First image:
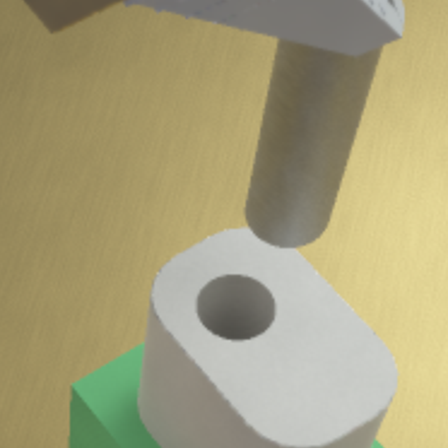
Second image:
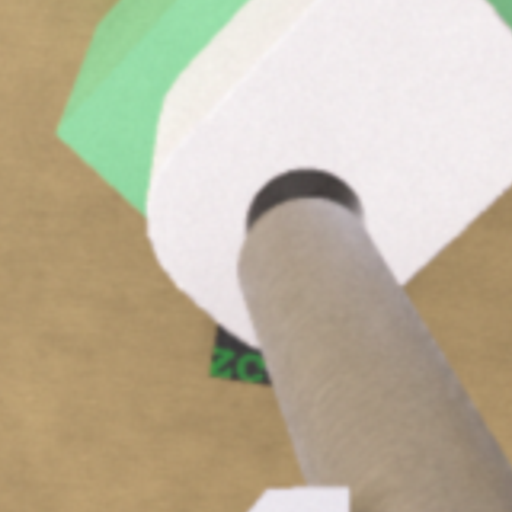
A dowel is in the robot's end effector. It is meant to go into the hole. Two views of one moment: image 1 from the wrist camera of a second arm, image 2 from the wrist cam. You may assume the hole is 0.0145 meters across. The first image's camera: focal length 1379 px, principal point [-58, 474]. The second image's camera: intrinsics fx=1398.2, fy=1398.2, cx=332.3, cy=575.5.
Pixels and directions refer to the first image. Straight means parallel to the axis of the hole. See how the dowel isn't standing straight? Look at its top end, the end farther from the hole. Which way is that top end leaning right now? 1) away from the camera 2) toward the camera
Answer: 2
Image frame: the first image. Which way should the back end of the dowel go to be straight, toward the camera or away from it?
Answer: Away from the camera, by 6°.
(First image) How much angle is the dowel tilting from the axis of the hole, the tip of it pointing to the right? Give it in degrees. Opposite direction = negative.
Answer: 0
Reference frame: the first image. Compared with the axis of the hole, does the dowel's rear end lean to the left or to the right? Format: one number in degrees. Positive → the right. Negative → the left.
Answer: 0
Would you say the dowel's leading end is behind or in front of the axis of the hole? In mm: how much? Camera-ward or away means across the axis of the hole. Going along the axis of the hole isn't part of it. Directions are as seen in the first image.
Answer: 1.9 mm behind
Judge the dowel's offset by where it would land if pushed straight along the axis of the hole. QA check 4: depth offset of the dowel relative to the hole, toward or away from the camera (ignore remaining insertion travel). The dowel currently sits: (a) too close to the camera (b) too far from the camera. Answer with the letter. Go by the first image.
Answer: b
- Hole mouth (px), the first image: [235, 307]
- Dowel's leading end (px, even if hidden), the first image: [286, 214]
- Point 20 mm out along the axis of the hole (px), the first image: [250, 241]
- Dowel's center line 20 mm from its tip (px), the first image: [304, 144]
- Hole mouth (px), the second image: [306, 229]
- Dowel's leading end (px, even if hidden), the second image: [305, 264]
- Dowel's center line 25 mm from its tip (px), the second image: [352, 365]
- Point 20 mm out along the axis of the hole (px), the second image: [316, 289]
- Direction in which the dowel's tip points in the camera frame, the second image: [-0.18, -0.53, 0.83]
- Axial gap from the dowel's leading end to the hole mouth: 26.4 mm
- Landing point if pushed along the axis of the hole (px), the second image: [293, 187]
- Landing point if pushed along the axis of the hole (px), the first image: [264, 304]
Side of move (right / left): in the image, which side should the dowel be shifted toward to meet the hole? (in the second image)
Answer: Right
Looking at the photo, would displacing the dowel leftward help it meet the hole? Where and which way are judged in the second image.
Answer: No
